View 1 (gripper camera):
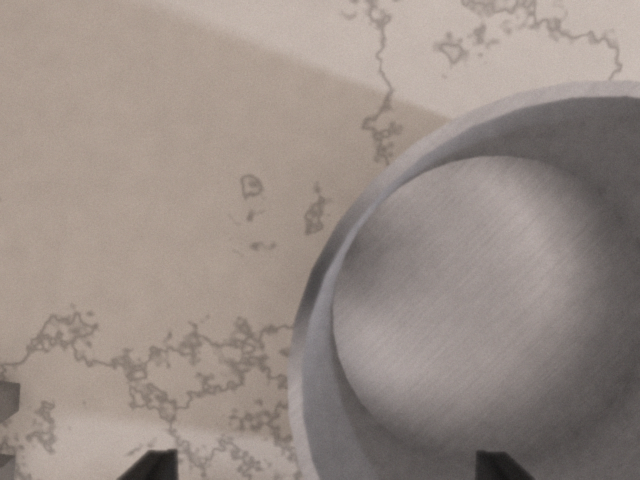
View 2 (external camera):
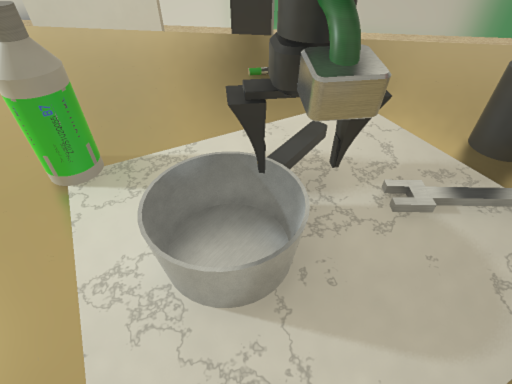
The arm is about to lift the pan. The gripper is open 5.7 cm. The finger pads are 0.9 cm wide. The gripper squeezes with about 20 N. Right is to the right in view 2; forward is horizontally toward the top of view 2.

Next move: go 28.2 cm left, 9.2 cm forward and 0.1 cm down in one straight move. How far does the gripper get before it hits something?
About 24.9 cm
